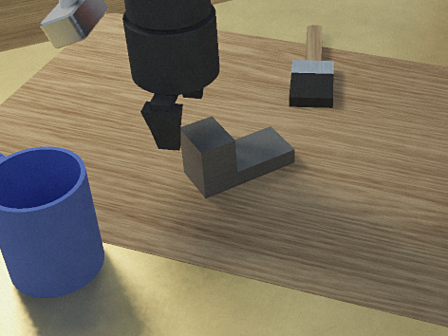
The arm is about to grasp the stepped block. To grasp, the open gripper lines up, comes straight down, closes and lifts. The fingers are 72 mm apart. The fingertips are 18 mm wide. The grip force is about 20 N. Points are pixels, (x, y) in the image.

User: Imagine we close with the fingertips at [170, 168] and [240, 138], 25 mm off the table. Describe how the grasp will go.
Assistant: It's held firmly, and lifts cleanly.
